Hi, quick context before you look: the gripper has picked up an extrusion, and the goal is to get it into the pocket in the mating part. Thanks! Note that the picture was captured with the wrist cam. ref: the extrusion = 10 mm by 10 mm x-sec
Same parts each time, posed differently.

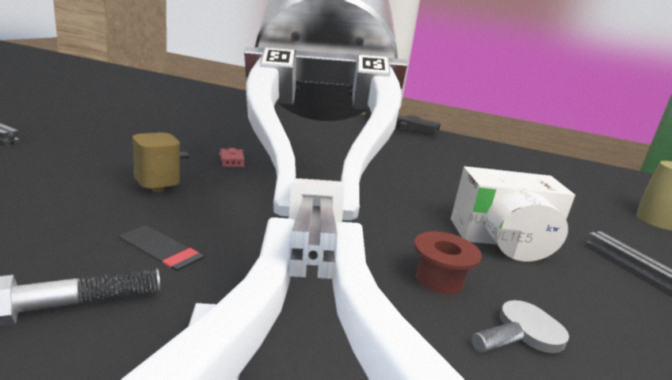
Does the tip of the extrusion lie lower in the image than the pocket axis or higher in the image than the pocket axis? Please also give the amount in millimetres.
0.0 mm
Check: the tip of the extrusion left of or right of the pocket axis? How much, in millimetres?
0.0 mm
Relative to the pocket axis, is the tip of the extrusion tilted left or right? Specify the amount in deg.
0°
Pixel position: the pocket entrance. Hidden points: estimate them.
(316, 211)

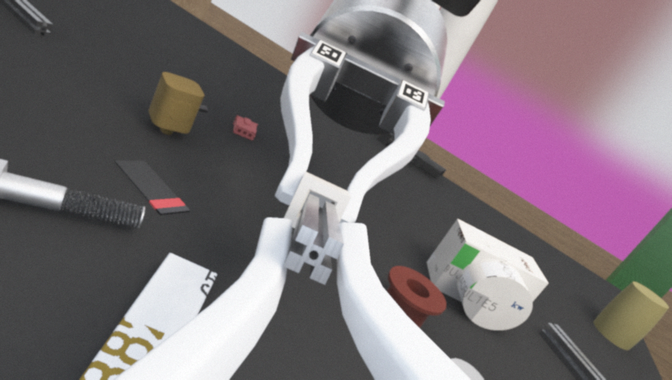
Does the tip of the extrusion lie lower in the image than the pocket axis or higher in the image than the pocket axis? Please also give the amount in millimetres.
0.1 mm lower
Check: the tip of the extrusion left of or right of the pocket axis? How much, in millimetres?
0.0 mm
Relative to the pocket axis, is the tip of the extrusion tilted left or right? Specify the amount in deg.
0°
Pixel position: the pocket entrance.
(316, 209)

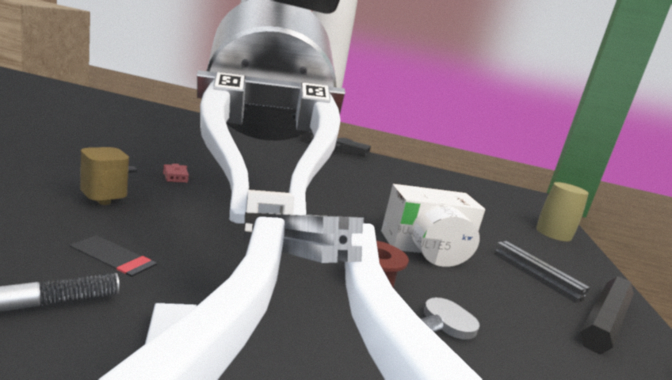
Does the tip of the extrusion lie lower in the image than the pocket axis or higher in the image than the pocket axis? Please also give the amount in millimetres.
0.4 mm higher
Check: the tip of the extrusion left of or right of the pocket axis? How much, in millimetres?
5.4 mm left
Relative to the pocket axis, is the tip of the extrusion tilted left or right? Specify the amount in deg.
16° left
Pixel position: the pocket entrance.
(269, 217)

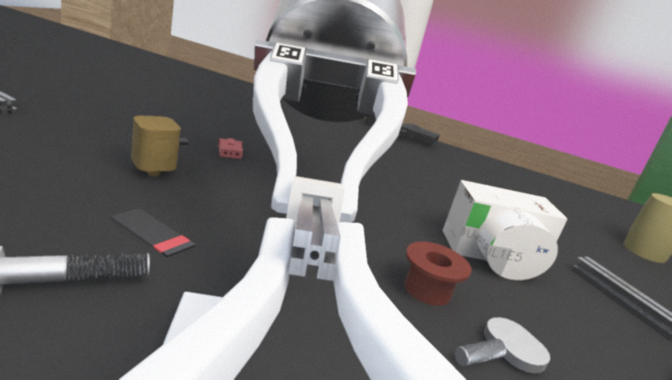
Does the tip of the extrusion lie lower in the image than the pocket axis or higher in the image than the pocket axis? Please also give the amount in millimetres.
0.1 mm higher
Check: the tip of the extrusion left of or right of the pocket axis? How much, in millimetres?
0.1 mm left
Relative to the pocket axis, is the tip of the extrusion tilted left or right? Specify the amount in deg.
0°
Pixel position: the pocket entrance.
(314, 211)

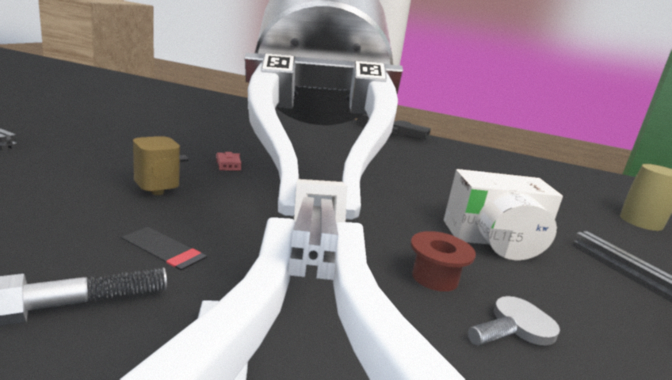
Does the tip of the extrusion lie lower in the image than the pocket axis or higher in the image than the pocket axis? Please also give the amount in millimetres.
0.4 mm higher
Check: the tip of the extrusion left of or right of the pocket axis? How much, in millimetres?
1.9 mm left
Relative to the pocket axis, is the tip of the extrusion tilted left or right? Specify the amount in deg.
2° right
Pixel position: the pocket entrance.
(320, 209)

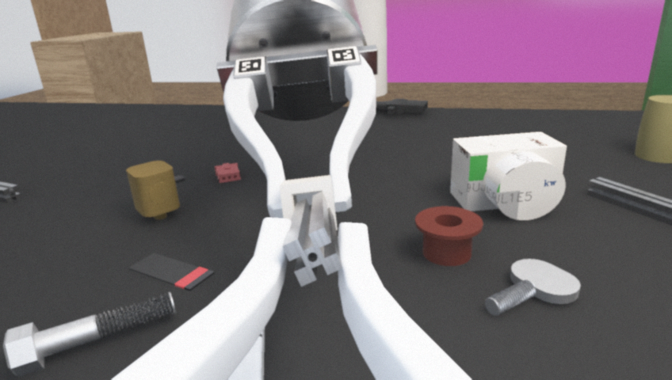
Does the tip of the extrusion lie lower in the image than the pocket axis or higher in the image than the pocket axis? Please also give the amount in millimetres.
0.2 mm higher
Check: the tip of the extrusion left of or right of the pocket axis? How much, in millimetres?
2.6 mm right
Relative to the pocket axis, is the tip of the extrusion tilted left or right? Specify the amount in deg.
0°
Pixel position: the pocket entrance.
(308, 207)

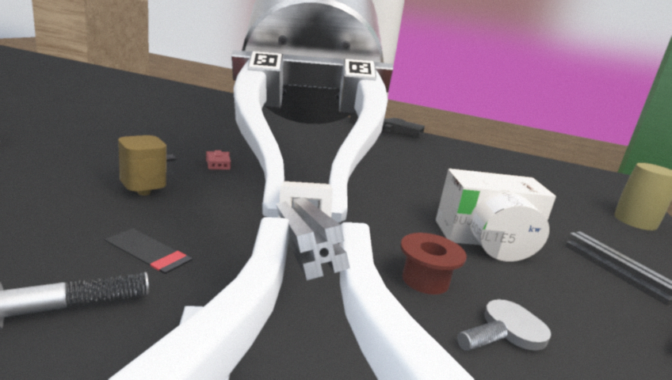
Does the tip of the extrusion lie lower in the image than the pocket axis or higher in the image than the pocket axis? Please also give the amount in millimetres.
0.7 mm higher
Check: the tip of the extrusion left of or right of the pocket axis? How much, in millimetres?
4.4 mm left
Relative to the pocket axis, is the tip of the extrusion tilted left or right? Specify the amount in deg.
7° left
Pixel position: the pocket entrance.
(305, 213)

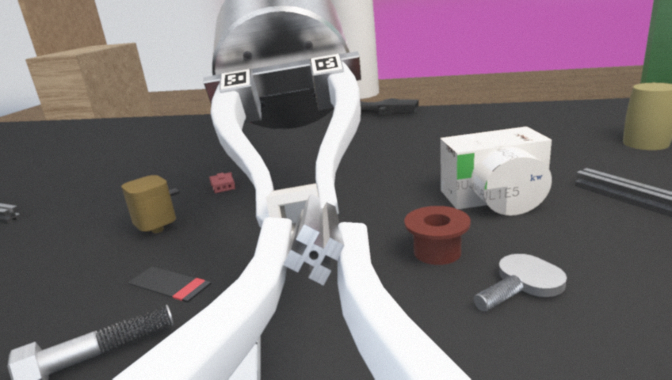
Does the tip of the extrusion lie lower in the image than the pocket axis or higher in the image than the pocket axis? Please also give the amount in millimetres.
3.7 mm higher
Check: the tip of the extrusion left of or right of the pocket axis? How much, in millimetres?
8.2 mm right
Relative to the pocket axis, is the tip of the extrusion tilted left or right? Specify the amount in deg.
0°
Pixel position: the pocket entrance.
(295, 217)
